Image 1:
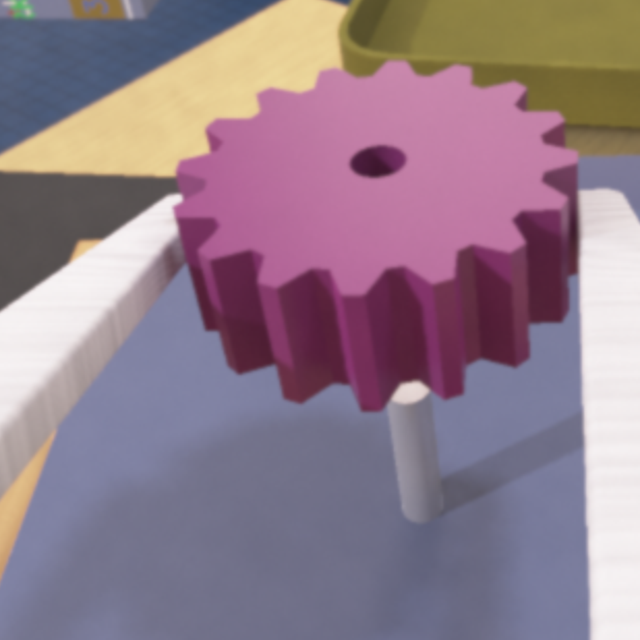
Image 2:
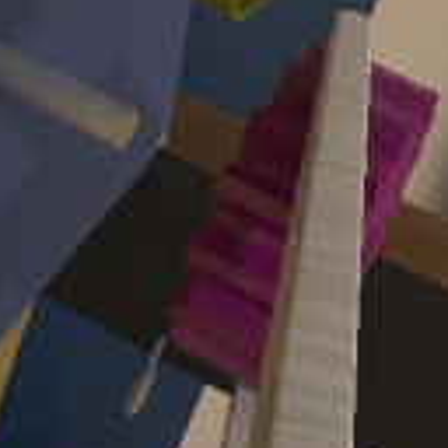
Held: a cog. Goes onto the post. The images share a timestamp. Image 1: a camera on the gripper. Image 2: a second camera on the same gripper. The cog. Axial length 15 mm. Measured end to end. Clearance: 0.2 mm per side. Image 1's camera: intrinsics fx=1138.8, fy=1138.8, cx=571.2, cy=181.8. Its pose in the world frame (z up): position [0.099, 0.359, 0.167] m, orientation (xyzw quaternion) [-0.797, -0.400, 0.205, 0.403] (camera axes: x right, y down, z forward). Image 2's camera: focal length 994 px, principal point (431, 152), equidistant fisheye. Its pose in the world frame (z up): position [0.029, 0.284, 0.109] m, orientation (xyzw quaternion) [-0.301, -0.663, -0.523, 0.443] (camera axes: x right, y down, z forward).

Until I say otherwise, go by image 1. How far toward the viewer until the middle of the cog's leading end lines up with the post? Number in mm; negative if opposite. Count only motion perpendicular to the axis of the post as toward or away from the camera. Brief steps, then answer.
Image 1: leading end at (392, 272), post at (407, 386)
Image 2: leading end at (253, 195), post at (127, 130)
Let g be the gap along the axis, d the offset away from image 1's camera, and s the offset to the right in image 1
s ≈ 0.0 mm
In image 1 it looks 12.6 mm out along the axis: 0.7 g + 0.72 d = 12.6
In image 2 it looks 0.1 mm across the axis (down is positive): -0.83 d + 0.56 s = 0.1
Solving: g = 18.1 mm, d = -0.1 mm
Answer: -0.1

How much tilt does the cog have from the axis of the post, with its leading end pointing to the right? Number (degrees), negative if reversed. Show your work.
Leading end at (392, 272)
10 mm back along its center line: (383, 200)
If it were straight, that would be at (383, 200)
The difference has a component of 0.0 px to the left
At about 9.62 px/mm, that's 0.0 / 9.62 = 0.0 mm
Its tail end leans asin(0.0 / 10) = 0° that way
Answer: 0
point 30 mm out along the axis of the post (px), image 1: (381, 185)
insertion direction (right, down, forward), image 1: [0.01, 0.81, 0.59]
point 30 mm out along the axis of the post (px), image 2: (341, 237)
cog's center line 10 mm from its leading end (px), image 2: (327, 231)
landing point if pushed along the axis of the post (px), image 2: (126, 131)
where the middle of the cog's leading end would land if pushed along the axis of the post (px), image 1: (407, 387)
